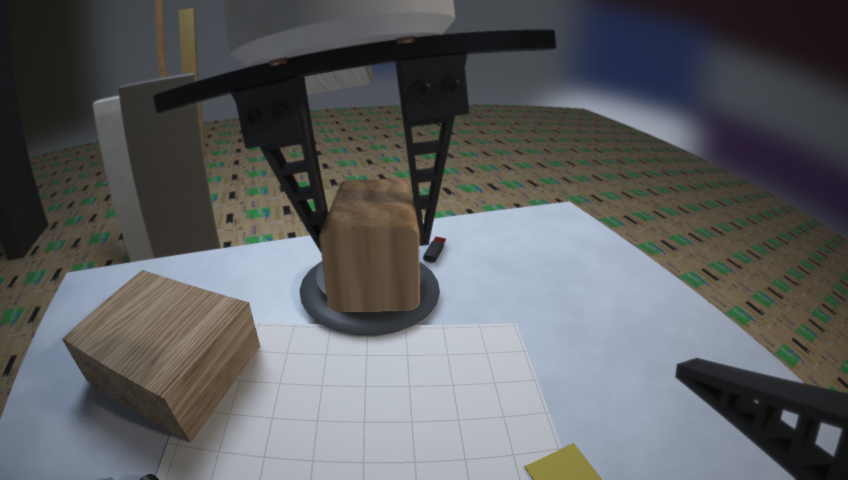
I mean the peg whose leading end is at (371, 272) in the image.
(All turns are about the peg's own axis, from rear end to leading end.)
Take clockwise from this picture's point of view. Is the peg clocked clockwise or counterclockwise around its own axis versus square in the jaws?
Clockwise
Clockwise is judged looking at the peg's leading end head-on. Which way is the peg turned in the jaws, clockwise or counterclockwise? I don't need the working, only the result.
Clockwise
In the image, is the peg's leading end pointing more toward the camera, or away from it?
Toward
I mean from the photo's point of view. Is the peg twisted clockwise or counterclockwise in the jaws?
Clockwise
